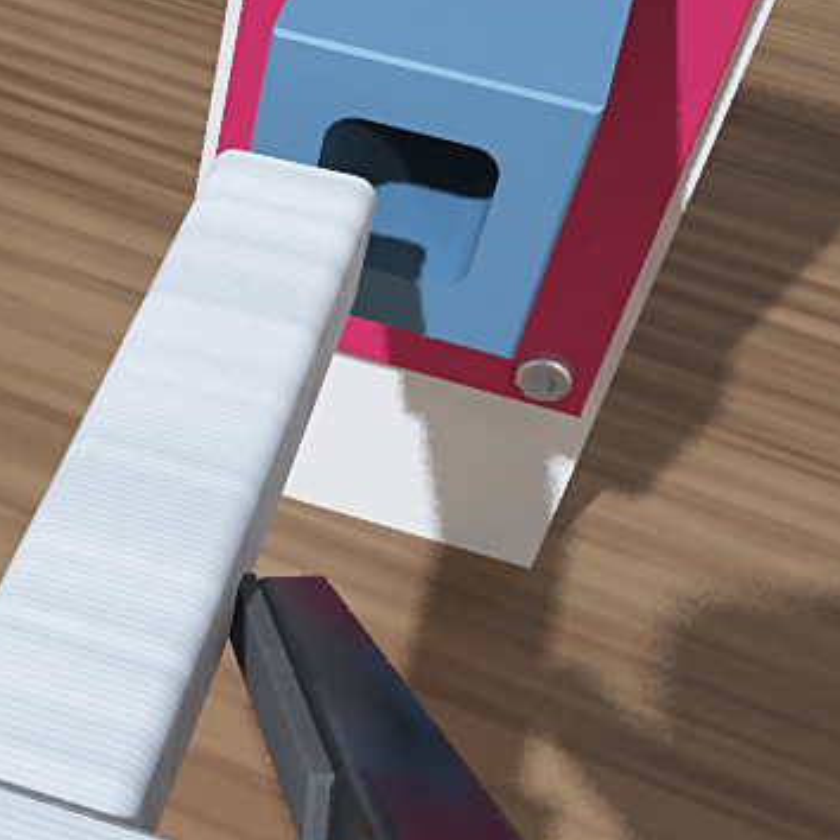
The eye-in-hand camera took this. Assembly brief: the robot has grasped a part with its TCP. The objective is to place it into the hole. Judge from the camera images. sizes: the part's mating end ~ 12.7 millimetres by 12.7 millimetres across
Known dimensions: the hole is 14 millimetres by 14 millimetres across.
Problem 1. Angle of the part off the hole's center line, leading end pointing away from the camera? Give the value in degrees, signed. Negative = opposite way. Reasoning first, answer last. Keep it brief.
Leading end at [284, 232]
50 mm back along its center line: [83, 694]
If it were straight, that would be at [79, 716]
The difference has a component of 21.0 px nearer to the camera
At about 9.69 px/mm, that's 21.0 / 9.69 = 2.2 mm
Its back end leans asin(2.2 / 50) = 3° that way, so its leading end points further from the camera
Final answer: 3
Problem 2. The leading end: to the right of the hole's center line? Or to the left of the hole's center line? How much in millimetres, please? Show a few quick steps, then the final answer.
Leading end at [284, 232], hole at [397, 204]
Gap along the axis ≈ 8.4 mm
Pushed straight in, it lands at [310, 172]
Its miss has a component of 92.8 px to the left
Scale that way ≈ 12.49 px/mm
Offset = 92.8 / 12.49 = 7.4 mm
Final answer: left, 7.4 mm
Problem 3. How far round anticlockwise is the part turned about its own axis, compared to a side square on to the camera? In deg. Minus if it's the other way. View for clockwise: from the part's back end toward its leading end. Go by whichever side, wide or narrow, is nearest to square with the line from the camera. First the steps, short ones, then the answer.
Across its leading end, its midline runs from [206, 214] to [365, 251]
Square to the camera, that would run from [209, 201] to [361, 264]
So it's rolled about 11° anticlockwise
Final answer: 11
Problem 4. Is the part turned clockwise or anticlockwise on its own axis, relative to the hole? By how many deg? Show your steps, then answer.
Across its leading end, its midline runs from [206, 214] to [365, 251]
Matched to the hole, that would run from [206, 212] to [364, 254]
So it's rolled about 2° anticlockwise
Final answer: anticlockwise, 2°
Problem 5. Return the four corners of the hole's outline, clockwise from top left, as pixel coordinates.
[329, 110], [507, 154], [461, 293], [297, 249]
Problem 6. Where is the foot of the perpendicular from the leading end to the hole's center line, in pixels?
[374, 266]
